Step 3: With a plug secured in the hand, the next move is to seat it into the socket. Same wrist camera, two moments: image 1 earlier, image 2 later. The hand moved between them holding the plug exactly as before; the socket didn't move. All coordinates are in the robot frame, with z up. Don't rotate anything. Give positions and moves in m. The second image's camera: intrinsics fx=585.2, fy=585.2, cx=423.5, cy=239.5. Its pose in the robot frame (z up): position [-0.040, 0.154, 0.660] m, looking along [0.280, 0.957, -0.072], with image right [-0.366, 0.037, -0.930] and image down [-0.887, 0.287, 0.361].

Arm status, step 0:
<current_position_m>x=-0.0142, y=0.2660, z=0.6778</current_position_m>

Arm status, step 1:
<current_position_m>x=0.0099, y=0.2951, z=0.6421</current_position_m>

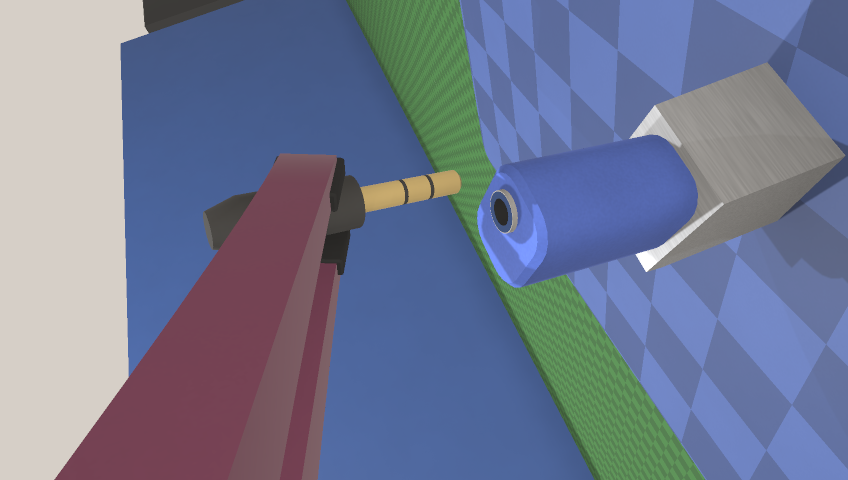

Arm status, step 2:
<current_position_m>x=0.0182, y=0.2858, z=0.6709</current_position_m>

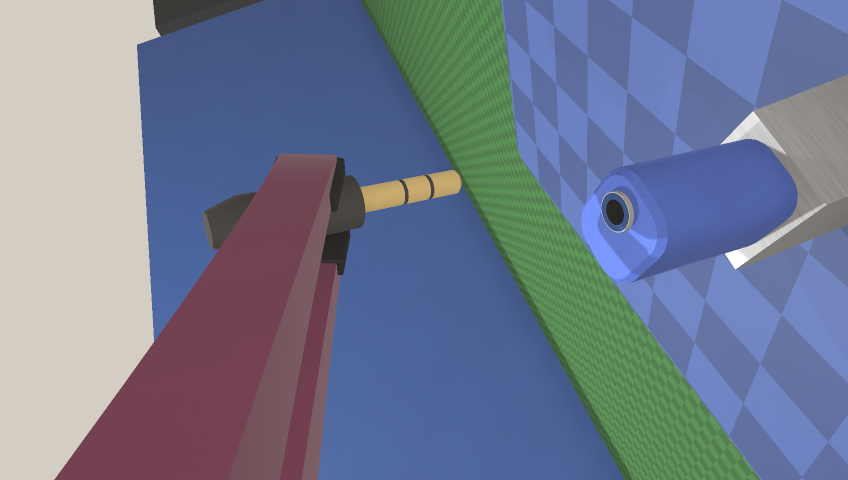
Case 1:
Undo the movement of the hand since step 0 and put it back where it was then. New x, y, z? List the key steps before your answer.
Now at x=0.0182, y=0.2858, z=0.6709
Move by x=-0.0324, y=-0.0198, z=0.0069
x: 0.0182 - 0.0324 = -0.0142
y: 0.2858 - 0.0198 = 0.2660
z: 0.6709 + 0.0069 = 0.6778
=> x=-0.0142, y=0.2660, z=0.6778
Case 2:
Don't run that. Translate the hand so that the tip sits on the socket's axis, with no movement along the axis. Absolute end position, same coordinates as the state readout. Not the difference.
x=-0.0048, y=0.2734, z=0.6680
